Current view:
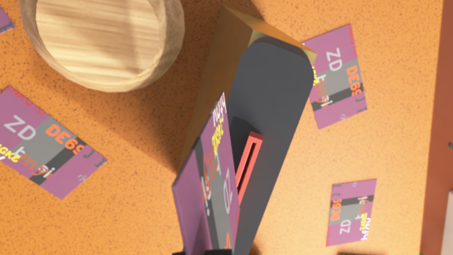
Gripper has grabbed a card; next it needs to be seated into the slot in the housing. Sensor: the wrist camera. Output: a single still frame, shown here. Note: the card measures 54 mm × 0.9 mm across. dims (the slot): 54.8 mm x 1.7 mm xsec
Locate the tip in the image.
[231, 154]

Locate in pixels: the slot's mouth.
[237, 191]

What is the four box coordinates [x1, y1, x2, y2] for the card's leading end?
[222, 94, 239, 206]

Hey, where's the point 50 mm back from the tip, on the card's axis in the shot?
[216, 213]

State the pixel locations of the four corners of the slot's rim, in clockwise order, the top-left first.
[252, 143], [255, 144], [224, 235], [221, 234]

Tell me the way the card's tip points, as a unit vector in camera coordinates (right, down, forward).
[-0.07, -0.41, 0.91]

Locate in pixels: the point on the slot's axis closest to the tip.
[232, 210]

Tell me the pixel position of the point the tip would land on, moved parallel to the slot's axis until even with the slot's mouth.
[237, 139]

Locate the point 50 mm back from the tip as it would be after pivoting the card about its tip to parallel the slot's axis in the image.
[209, 211]

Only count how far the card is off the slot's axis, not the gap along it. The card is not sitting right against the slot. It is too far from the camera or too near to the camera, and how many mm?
Too near to the camera, by 26.3 mm.

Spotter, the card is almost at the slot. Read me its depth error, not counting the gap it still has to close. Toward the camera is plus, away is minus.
+26.3 mm

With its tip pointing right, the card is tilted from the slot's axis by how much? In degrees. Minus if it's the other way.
-2.5

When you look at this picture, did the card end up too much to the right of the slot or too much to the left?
left

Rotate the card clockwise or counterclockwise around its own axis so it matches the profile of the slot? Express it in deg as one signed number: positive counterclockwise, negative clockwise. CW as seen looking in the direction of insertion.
-23.7

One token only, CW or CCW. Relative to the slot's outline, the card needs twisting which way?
CW

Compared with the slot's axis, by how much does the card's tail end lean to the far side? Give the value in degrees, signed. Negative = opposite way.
0.1

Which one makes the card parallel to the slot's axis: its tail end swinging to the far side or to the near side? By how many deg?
Near side, 0.1°
